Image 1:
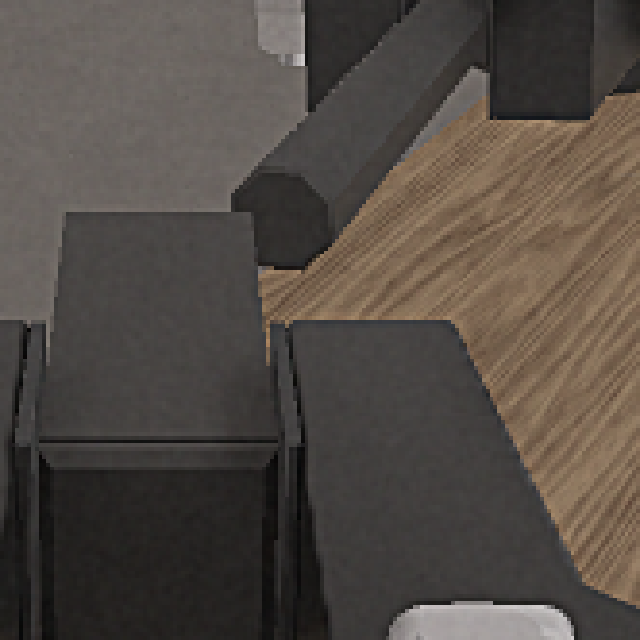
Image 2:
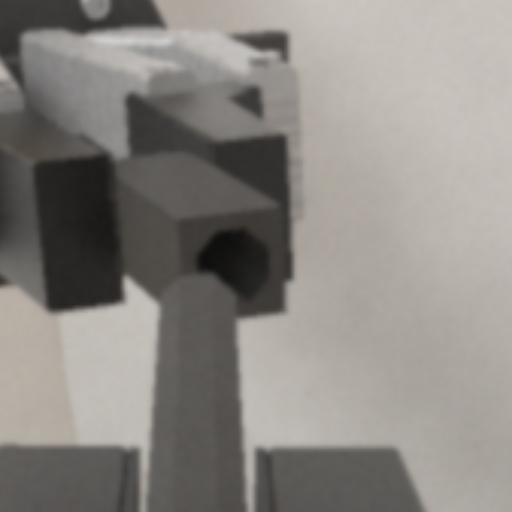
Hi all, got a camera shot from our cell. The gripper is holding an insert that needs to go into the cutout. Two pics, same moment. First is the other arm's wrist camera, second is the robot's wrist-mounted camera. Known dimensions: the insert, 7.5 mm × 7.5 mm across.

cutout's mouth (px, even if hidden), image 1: (158, 300)
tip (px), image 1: (280, 220)
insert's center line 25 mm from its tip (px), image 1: (356, 133)
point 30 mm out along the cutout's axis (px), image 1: (158, 163)
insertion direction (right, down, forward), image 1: [0.00, 0.40, -0.92]
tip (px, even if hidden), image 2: (198, 310)
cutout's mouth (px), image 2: (233, 267)
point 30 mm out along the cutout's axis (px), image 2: (328, 335)
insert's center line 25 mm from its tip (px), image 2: (197, 392)
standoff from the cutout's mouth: 0.0159 m
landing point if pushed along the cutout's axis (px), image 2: (156, 275)
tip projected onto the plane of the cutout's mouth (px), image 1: (292, 297)

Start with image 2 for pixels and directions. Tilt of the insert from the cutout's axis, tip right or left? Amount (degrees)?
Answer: 17° right

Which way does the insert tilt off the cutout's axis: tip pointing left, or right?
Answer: right

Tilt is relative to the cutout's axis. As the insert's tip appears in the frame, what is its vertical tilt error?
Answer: Tip tilted up

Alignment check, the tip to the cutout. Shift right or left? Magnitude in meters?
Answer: 0.0086 m right

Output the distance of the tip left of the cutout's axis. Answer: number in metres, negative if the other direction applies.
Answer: 0.0086

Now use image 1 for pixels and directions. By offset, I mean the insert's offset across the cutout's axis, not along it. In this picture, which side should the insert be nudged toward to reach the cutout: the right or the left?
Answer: It should be nudged toward the left.
